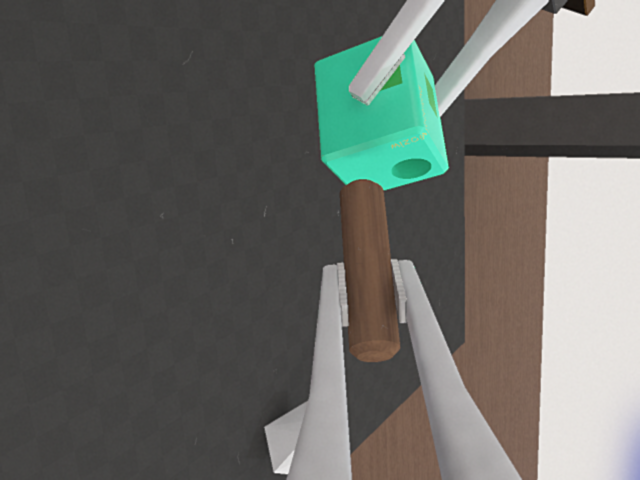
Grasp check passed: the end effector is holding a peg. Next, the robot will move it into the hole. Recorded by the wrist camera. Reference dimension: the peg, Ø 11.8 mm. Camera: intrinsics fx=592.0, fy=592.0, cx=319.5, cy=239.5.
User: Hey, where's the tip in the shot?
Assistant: (361, 187)

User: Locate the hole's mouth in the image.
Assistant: (411, 168)

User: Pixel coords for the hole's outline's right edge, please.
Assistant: (431, 166)

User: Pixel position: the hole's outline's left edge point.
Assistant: (391, 171)

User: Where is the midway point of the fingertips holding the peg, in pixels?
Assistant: (367, 271)

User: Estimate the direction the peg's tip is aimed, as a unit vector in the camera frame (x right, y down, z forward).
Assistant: [-0.04, -0.87, 0.49]

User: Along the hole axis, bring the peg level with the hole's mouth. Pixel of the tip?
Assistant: (356, 143)

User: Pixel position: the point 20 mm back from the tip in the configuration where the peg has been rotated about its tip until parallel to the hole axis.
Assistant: (368, 256)

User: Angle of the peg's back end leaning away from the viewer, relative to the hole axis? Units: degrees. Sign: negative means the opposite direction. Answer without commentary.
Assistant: -6.2

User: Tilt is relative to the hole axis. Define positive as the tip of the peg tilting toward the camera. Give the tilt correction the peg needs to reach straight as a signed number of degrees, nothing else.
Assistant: 6.2

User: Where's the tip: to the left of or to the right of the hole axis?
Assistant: left

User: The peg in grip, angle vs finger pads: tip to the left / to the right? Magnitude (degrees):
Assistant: right, 0.5°

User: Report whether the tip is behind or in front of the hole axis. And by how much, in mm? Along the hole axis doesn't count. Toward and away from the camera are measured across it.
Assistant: in front, 18.3 mm

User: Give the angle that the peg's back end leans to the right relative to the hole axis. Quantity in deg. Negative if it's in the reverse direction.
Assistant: -0.5
